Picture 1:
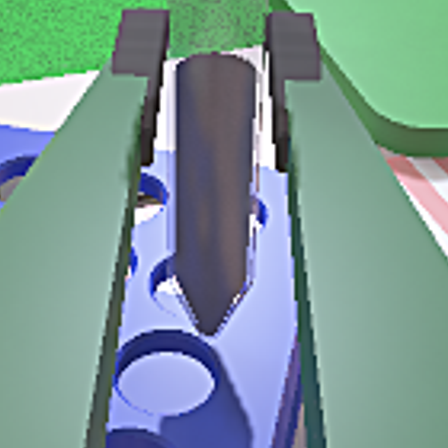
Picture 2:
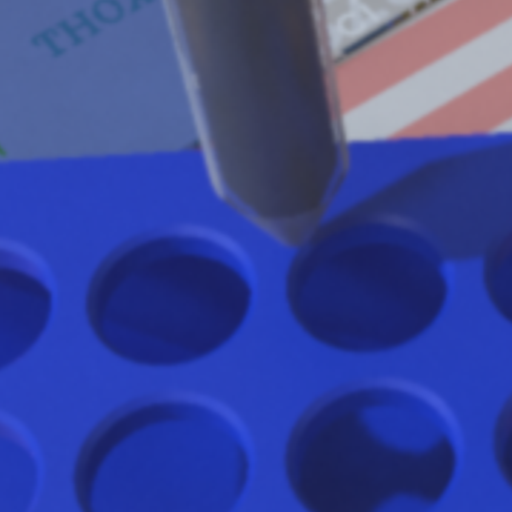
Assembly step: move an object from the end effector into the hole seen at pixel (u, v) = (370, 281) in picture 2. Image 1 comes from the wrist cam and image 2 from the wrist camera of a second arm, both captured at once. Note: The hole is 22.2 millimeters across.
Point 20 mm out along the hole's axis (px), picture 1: (166, 300)
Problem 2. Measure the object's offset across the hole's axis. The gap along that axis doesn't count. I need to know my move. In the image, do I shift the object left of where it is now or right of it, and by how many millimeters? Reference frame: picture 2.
Right of it, 9.4 mm
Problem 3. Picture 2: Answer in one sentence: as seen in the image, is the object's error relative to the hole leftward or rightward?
Its error is leftward.
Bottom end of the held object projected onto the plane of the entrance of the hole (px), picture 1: (208, 341)
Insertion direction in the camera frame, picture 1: [-0.01, 0.90, 0.43]
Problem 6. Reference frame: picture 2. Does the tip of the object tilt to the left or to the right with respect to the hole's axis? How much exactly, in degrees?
0°
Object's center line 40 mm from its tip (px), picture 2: (255, 53)
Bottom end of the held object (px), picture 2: (295, 234)
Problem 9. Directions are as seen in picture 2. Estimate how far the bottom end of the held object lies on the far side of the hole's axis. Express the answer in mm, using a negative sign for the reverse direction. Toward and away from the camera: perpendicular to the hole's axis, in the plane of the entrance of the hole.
8.5
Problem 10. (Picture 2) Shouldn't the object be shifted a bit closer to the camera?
Yes
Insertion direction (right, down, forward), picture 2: [-0.02, 0.54, 0.84]
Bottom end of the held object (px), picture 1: (208, 332)
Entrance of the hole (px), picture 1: (166, 369)
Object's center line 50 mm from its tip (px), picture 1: (213, 148)
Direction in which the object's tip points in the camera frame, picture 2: [-0.02, 0.54, 0.84]
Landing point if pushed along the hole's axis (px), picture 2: (297, 245)
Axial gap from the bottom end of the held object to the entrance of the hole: 2.9 mm
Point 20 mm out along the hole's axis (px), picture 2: (357, 199)
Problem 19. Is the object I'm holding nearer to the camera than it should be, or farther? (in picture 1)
It's farther than it should be.
